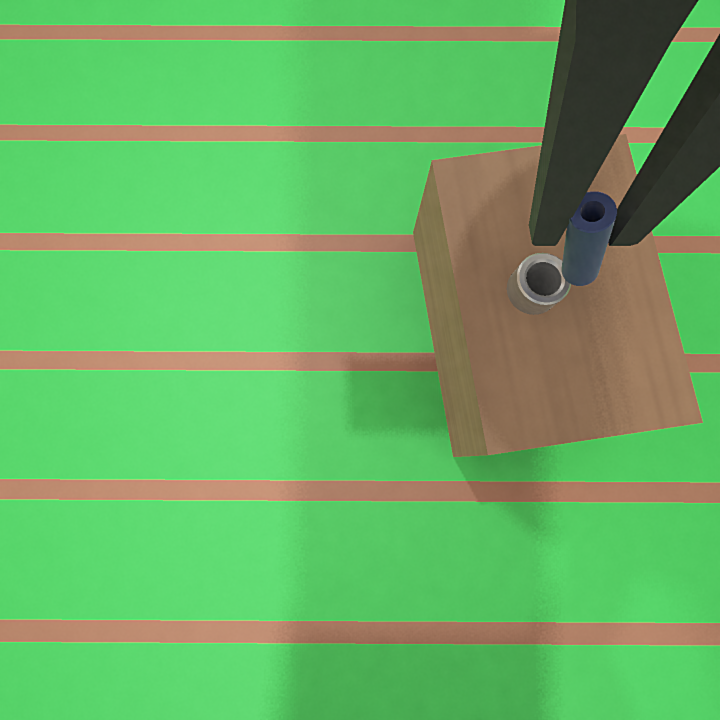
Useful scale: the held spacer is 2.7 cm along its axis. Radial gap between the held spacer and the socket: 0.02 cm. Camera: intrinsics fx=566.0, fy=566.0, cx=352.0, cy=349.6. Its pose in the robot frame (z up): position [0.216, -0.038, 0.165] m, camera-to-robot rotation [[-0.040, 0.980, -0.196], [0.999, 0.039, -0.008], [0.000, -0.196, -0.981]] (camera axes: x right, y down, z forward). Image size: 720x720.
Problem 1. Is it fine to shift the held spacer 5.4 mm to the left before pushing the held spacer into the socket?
Not yet. Swing the held spacer's back end 17° to the right, pivoting on its bottom. Then make that move, and push it straight in.
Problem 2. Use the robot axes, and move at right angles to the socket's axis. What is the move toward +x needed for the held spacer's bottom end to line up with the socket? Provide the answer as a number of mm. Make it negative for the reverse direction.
0.3
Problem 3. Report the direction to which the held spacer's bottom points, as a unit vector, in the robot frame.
[0.01, 0.30, -0.95]
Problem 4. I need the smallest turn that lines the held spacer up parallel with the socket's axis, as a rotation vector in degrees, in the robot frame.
[-17, 1, 0]
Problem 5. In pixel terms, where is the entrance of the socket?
x=544, y=277
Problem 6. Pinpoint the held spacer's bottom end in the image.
x=580, y=269
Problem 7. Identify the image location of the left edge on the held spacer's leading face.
x=561, y=271
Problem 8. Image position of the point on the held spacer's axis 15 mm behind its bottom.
x=586, y=240
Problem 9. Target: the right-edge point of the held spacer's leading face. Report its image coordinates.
x=599, y=267
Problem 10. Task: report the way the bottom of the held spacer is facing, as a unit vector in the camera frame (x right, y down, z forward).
[0.30, 0.21, 0.93]
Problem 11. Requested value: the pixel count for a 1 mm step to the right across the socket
4.7
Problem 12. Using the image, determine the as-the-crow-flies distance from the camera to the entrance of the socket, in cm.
12.7 cm
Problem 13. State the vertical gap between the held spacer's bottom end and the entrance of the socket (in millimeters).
5.2
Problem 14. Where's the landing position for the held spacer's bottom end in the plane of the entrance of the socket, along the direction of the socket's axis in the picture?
x=570, y=277
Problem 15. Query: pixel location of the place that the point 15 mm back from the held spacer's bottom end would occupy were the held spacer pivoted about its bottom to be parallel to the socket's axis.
x=613, y=240
